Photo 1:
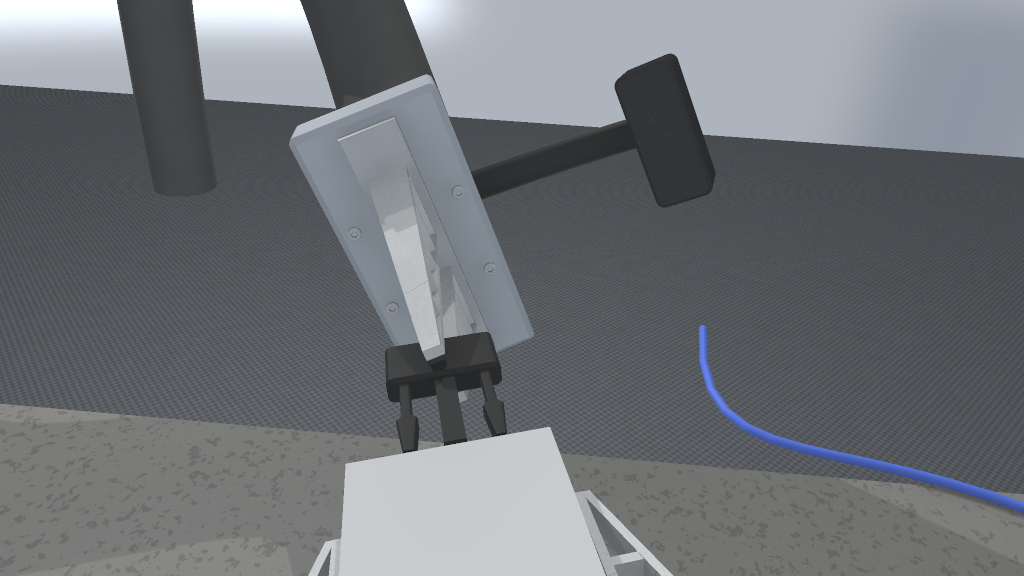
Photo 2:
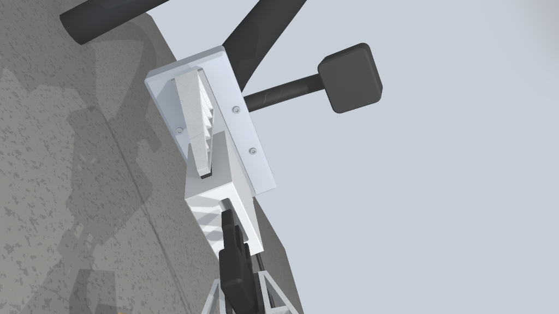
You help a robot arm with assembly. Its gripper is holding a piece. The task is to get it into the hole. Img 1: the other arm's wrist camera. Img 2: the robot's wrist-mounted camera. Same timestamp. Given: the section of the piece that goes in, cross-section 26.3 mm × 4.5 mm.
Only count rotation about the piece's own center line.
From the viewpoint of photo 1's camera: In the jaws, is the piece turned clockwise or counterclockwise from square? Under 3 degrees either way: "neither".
Clockwise
